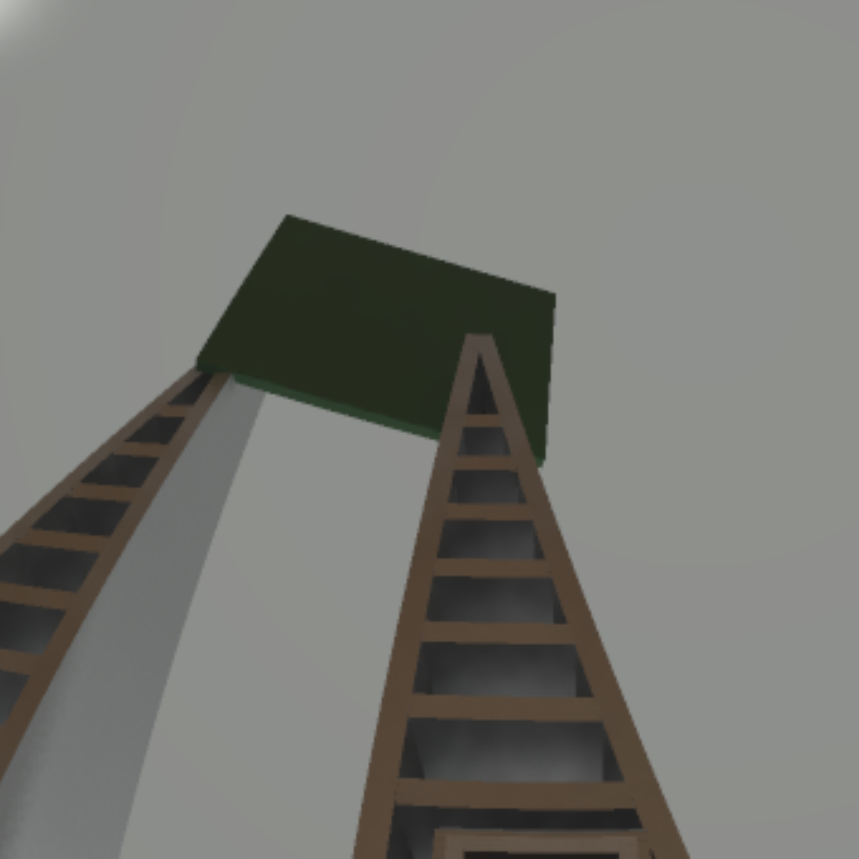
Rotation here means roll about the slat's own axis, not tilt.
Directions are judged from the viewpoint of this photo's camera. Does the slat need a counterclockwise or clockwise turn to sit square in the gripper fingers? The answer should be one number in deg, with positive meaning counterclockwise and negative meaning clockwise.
17.7

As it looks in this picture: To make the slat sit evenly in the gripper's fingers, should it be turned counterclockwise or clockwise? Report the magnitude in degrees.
17.7° counterclockwise

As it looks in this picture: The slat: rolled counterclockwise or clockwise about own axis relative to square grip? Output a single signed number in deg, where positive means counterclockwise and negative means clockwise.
-17.7
